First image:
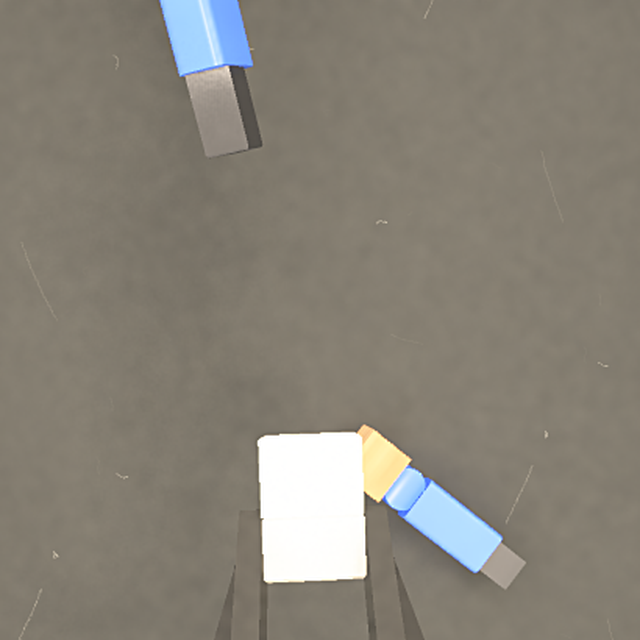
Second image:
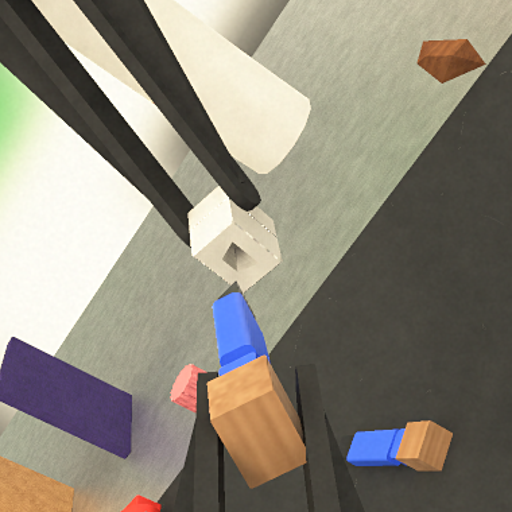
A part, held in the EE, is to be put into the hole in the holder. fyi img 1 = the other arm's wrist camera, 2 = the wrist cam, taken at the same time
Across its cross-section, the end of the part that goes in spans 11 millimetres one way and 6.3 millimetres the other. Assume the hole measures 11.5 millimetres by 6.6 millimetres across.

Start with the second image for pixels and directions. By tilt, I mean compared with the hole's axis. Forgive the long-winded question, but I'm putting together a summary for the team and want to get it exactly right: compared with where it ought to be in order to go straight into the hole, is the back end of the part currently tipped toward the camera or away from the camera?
Toward
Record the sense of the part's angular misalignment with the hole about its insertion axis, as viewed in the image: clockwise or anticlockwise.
clockwise
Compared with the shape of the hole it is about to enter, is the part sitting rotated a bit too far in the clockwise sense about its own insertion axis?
Yes
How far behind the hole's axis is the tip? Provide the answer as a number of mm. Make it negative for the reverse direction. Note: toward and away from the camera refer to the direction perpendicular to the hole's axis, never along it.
-19
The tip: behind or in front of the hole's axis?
in front
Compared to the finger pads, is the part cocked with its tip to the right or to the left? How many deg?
left, 3.7 deg
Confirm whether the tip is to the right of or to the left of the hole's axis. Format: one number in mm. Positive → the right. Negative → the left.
-3
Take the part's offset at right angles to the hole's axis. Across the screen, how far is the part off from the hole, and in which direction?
3 mm to the left
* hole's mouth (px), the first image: (309, 435)
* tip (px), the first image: (238, 152)
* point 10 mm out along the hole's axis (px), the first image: (307, 378)
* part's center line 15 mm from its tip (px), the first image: (212, 51)
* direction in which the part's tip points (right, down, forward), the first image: [0.22, 0.93, 0.29]
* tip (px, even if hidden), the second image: (234, 303)
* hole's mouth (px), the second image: (237, 259)
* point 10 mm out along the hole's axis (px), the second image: (241, 279)
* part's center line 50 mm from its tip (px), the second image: (252, 394)
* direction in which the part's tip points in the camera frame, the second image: [-0.14, -0.38, 0.91]
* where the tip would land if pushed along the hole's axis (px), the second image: (220, 206)
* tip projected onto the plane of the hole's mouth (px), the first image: (250, 439)
